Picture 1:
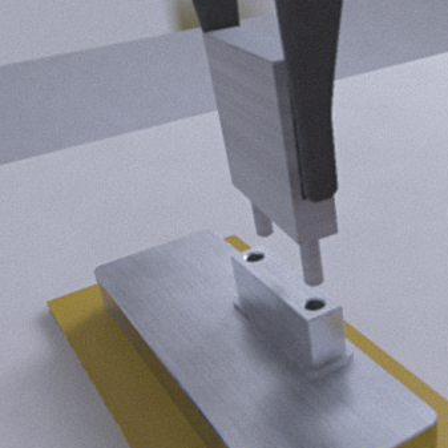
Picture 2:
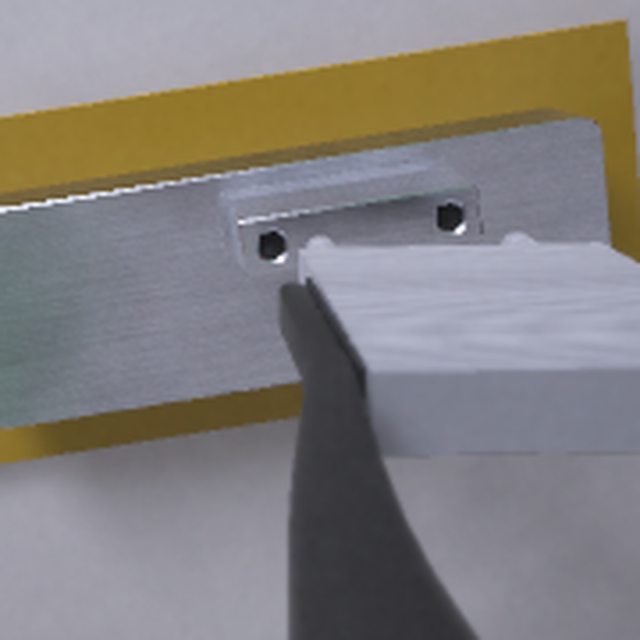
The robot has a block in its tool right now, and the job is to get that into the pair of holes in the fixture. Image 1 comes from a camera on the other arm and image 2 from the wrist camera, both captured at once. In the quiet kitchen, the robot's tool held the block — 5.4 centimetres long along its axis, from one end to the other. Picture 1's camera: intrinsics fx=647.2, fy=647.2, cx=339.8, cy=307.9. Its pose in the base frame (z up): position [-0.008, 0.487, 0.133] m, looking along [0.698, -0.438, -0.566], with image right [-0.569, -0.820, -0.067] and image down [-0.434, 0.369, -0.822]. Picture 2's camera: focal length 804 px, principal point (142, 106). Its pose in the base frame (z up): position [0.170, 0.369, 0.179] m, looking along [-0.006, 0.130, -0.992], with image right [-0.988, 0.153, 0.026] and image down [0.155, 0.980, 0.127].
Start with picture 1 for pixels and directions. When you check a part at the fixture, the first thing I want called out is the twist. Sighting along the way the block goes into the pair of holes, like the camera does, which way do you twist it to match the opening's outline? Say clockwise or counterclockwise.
counterclockwise
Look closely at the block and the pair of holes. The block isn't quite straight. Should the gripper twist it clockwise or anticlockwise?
anticlockwise
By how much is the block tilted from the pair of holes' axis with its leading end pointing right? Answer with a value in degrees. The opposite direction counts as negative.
1
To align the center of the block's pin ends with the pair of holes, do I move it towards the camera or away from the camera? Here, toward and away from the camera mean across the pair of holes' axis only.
away
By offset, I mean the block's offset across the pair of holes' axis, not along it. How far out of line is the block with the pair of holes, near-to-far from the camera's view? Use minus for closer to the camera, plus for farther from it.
-6.0 mm
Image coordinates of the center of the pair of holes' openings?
(282, 278)
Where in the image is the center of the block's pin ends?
(288, 256)
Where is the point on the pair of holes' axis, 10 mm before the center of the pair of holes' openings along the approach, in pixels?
(278, 248)
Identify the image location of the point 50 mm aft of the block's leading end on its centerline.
(257, 61)
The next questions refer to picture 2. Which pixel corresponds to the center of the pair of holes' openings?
(361, 232)
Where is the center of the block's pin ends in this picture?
(417, 247)
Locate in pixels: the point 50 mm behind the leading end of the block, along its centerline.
(567, 390)
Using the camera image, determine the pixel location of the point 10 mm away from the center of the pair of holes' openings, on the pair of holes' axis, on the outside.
(379, 248)
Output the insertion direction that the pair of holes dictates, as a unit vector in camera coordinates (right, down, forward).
[-0.03, -0.13, 0.99]
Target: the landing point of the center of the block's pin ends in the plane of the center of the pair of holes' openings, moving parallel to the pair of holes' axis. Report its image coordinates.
(396, 230)
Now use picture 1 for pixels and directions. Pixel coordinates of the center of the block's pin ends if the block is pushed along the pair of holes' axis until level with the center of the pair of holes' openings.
(292, 289)
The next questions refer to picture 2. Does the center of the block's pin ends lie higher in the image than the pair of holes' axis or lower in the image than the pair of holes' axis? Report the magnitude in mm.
higher, 0.4 mm
